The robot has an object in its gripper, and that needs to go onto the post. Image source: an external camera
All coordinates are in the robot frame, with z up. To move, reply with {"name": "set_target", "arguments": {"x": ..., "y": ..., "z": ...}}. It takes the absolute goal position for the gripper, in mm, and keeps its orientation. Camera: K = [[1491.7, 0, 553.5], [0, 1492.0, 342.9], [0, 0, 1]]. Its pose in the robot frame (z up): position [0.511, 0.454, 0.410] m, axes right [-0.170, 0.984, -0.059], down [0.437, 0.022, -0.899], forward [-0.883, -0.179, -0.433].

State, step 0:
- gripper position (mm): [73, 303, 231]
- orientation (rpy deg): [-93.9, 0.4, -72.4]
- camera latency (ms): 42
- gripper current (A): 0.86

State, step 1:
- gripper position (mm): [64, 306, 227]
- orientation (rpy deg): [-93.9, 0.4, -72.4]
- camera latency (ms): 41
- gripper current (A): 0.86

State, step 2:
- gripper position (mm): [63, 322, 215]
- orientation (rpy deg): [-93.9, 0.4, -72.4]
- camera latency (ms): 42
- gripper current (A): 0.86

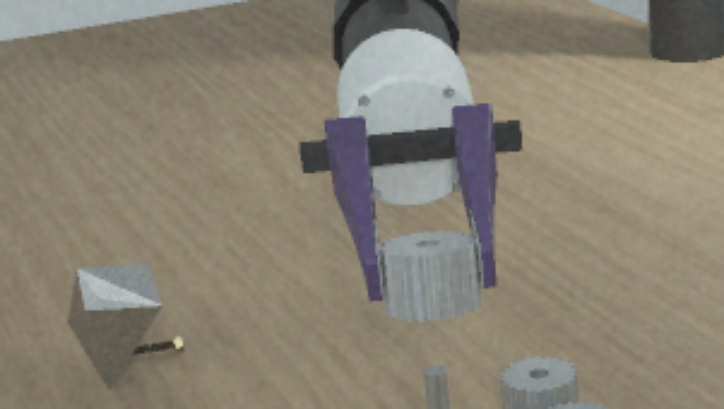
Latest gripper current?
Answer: 0.86 A
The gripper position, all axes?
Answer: [63, 322, 215]
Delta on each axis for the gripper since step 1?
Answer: [-1, 16, -12]
